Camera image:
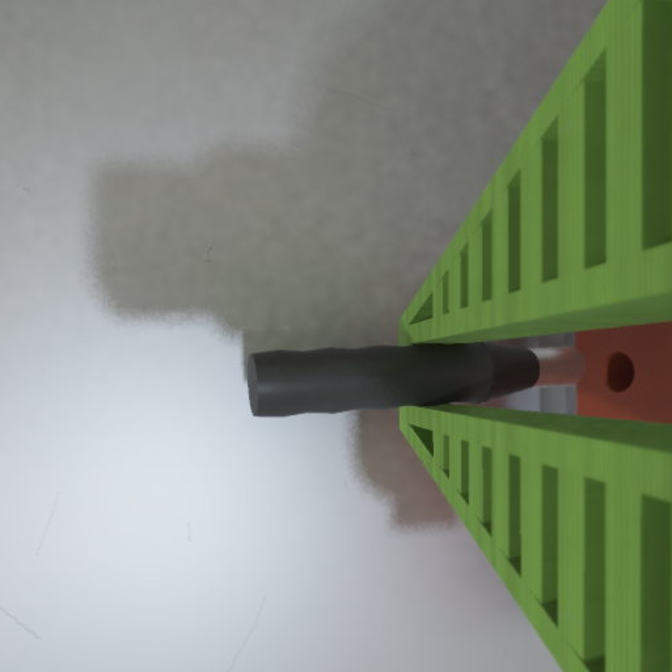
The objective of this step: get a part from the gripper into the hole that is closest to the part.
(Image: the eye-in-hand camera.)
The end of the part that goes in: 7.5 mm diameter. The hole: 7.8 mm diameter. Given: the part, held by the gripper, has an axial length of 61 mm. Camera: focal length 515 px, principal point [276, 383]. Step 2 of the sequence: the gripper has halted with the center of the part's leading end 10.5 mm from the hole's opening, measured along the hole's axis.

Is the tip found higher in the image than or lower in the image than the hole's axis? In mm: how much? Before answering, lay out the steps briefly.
Tip at [570, 366], hole at [617, 372]
Gap along the axis ≈ 10.5 mm
Pushed straight in, it lands at [618, 364]
Its miss has a component of 7.3 px toward the top of the picture
Scale that way ≈ 5.17 px/mm
Offset = 7.3 / 5.17 = 1.4 mm
Final answer: 1.4 mm higher

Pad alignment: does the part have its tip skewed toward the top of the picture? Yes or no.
Yes

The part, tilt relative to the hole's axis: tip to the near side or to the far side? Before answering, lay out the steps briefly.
Tip at [570, 366]
50 mm back along its center line: [316, 381]
If it were straight, that would be at [313, 372]
The difference has a component of 2.6 px to the near side
At about 1.37 px/mm, that's 2.6 / 1.37 = 1.9 mm
Its tail end leans asin(1.9 / 50) = 2° that way, so its tip points to the far side
Final answer: Far side

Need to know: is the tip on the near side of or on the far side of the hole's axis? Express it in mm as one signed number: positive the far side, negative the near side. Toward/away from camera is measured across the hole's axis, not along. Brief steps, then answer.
Tip at [570, 366], hole at [617, 372]
Gap along the axis ≈ 10.5 mm
Pushed straight in, it lands at [618, 364]
Its miss has a component of 1.4 px to the near side
Scale that way ≈ 4.22 px/mm
Offset = 1.4 / 4.22 = 0.3 mm
Final answer: -0.3

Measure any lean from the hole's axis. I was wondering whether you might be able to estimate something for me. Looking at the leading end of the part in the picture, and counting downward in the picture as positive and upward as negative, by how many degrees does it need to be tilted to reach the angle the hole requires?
+2°

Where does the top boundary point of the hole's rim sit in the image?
[617, 351]

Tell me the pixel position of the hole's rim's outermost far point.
[601, 372]

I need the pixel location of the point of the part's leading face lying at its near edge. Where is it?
[585, 365]

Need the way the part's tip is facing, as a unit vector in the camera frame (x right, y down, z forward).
[0.98, -0.06, 0.20]

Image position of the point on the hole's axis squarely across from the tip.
[569, 373]
